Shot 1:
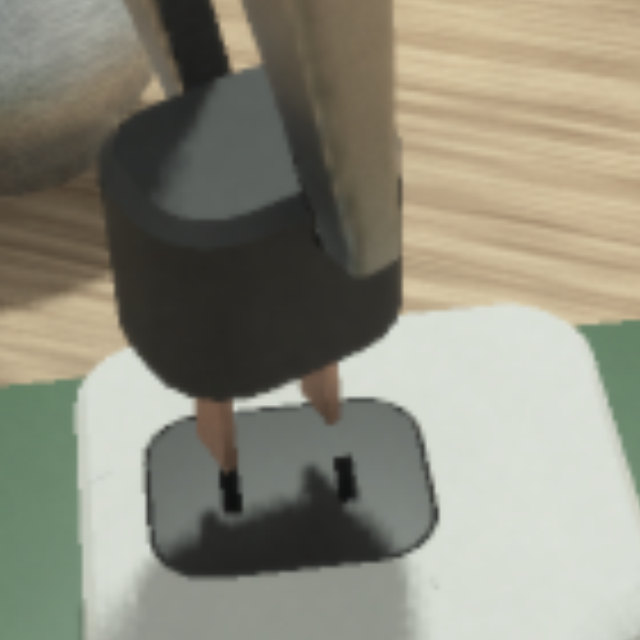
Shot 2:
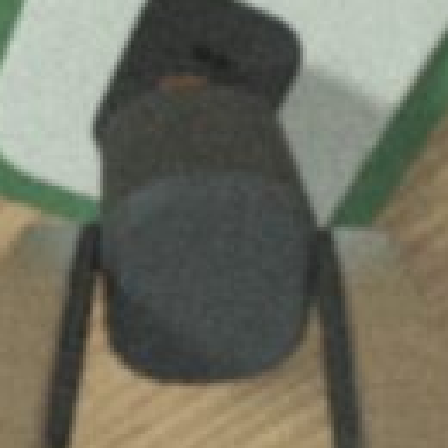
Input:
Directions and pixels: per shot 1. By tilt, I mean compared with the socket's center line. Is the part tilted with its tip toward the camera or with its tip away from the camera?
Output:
It's tilted 2° with its tip away from the camera.
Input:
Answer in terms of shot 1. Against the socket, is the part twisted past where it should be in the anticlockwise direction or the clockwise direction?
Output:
anticlockwise
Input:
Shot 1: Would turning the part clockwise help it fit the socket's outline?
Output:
Yes.
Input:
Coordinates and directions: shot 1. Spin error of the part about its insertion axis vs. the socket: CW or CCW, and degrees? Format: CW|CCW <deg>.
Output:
CCW 24
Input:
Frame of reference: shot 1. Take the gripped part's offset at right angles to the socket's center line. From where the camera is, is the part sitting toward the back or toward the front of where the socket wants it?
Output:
back
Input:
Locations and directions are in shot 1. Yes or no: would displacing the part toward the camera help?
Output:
Yes
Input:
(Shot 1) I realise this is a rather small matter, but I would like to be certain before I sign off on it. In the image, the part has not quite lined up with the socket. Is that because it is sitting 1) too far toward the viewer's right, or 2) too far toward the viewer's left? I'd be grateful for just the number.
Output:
2
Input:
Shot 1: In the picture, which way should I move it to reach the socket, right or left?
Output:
right
